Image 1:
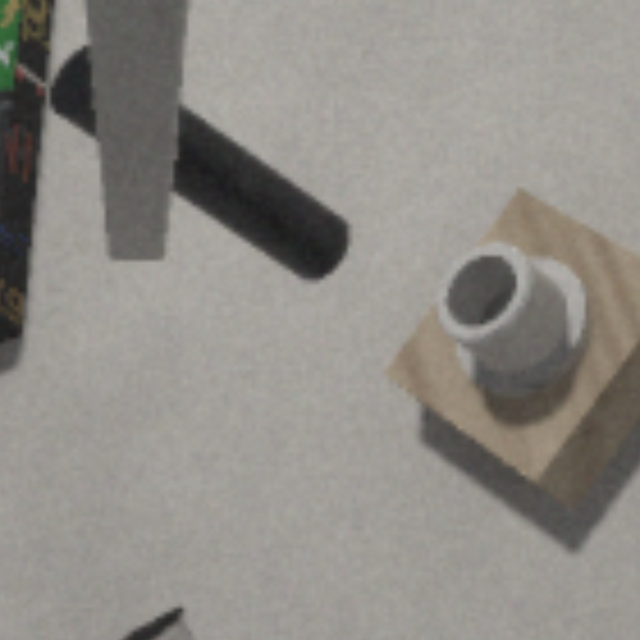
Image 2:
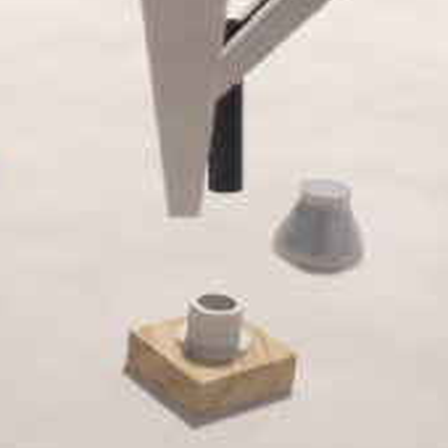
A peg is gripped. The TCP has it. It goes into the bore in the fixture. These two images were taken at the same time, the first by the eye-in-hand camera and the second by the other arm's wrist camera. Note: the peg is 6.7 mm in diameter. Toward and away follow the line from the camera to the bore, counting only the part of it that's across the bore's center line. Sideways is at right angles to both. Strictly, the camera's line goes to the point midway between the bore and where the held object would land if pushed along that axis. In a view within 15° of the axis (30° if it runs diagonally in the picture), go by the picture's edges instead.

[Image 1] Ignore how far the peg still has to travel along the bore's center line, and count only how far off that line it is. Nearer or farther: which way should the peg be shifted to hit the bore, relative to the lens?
Farther
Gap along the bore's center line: 28.9 mm
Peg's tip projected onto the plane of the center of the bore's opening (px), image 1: (484, 377)
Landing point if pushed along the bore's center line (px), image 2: (210, 323)

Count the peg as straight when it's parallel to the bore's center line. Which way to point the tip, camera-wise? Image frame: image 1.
Away from the camera.

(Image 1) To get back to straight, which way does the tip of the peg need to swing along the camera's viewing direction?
Away from the camera
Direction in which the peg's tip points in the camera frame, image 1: [0.68, 0.45, 0.58]
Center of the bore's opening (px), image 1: (481, 290)
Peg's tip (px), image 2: (225, 188)
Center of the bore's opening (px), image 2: (217, 302)
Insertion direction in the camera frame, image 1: [0.61, 0.45, 0.65]
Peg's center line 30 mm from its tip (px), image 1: (92, 89)
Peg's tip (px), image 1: (322, 248)
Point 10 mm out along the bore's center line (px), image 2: (222, 258)

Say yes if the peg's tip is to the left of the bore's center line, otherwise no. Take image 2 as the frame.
Yes

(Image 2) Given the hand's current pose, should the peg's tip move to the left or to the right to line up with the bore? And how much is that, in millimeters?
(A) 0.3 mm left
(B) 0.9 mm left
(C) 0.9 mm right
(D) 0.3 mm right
C

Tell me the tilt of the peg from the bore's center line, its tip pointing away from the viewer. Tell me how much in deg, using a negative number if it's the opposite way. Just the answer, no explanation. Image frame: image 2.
-2
